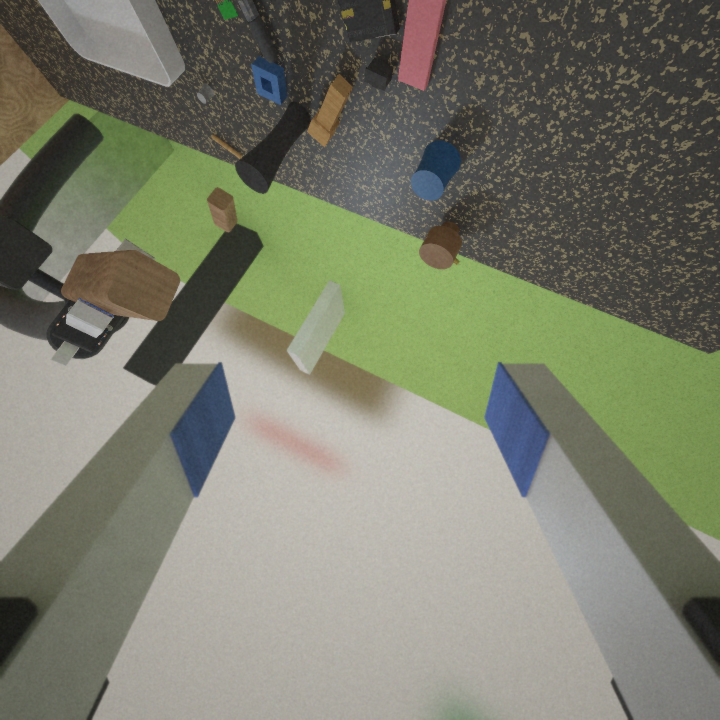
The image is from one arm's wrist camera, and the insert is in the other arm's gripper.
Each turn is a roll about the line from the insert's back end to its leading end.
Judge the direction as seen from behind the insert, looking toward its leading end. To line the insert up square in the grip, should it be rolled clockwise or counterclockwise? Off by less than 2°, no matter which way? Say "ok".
counterclockwise
